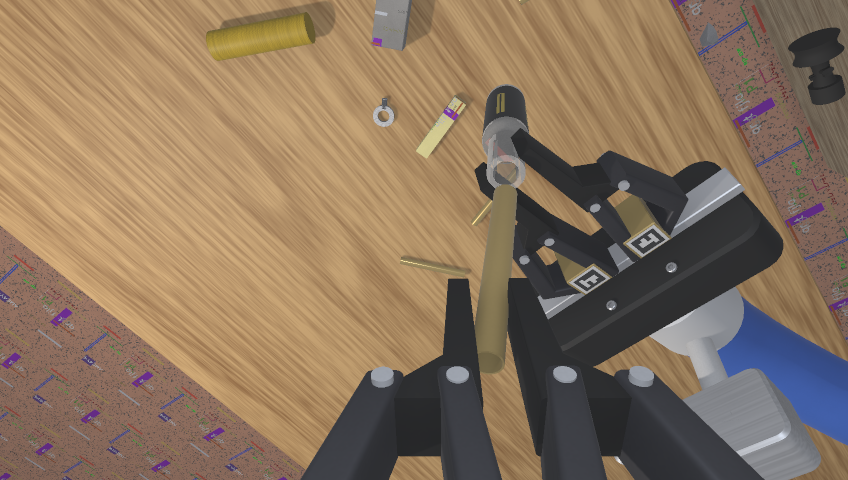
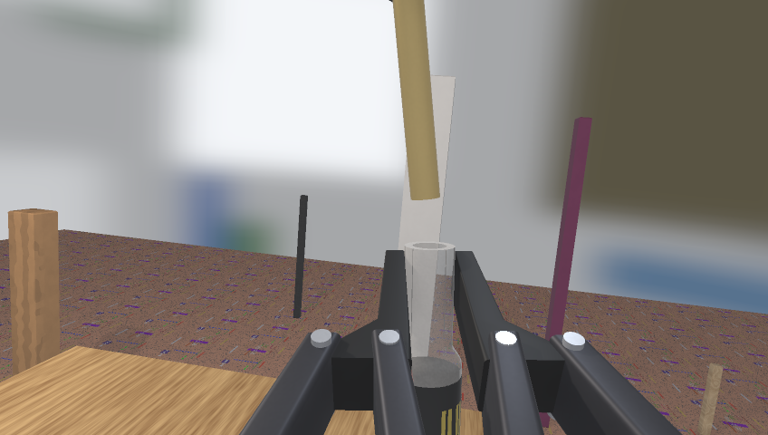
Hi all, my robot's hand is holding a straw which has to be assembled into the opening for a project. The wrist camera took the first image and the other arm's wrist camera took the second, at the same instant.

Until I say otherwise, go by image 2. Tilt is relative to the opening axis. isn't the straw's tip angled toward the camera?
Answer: no
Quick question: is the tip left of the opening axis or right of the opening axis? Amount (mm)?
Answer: left, 2 mm
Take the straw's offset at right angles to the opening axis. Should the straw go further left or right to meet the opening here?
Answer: right
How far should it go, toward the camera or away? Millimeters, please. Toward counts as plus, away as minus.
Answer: -2 mm
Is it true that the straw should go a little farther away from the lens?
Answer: Yes
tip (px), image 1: (505,194)
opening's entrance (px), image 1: (505,173)
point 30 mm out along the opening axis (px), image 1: (506,206)
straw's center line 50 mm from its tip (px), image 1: (496,279)
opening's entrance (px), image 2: (429,245)
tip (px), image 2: (425,198)
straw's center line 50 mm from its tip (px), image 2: (410,25)
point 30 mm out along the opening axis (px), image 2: (431,147)
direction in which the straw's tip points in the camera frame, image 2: [0.10, 0.98, 0.15]
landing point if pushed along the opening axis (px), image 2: (424,246)
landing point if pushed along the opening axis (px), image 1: (505,178)
